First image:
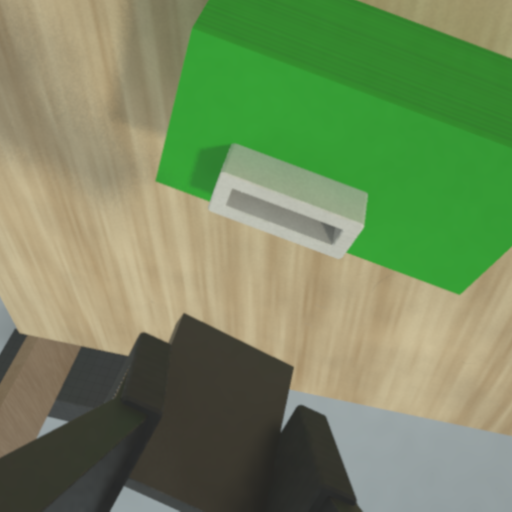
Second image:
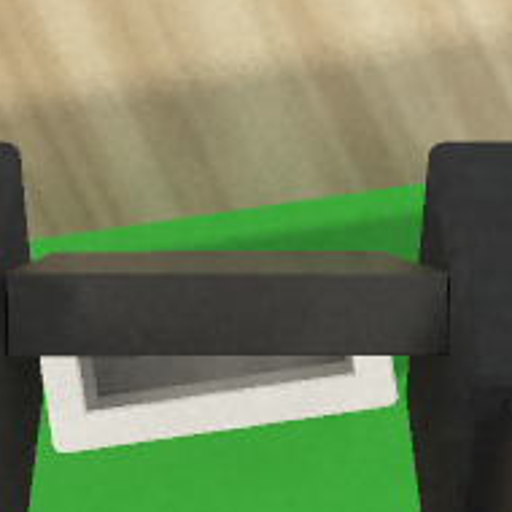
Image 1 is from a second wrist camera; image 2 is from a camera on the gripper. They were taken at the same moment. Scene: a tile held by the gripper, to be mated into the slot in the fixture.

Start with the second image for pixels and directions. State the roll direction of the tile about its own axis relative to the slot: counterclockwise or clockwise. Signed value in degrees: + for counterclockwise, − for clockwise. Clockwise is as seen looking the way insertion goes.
-8
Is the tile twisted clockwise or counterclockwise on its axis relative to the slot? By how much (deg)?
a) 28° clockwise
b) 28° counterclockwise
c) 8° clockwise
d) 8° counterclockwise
c
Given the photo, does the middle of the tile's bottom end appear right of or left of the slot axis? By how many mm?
0 mm
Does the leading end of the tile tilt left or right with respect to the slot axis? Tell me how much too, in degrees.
left, 1°
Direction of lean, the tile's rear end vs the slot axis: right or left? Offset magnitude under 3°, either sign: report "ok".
ok
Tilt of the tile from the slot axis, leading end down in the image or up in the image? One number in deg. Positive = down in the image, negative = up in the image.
-1
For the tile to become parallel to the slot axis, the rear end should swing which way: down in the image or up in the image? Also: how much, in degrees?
up, 1°
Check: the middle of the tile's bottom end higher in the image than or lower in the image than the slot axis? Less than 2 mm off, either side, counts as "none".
higher
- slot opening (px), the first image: [282, 218]
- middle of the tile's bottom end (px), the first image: [235, 344]
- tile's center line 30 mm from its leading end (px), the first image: [197, 468]
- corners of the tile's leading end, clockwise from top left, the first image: [183, 311], [294, 366], [283, 375], [176, 322]
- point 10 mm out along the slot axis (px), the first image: [275, 246]
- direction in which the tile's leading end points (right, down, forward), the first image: [0.28, -0.69, 0.67]
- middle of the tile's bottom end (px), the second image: [218, 281]
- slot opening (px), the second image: [216, 362]
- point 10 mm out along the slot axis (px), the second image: [215, 370]
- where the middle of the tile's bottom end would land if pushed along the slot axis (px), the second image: [220, 270]
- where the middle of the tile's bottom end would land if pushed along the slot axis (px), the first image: [264, 238]
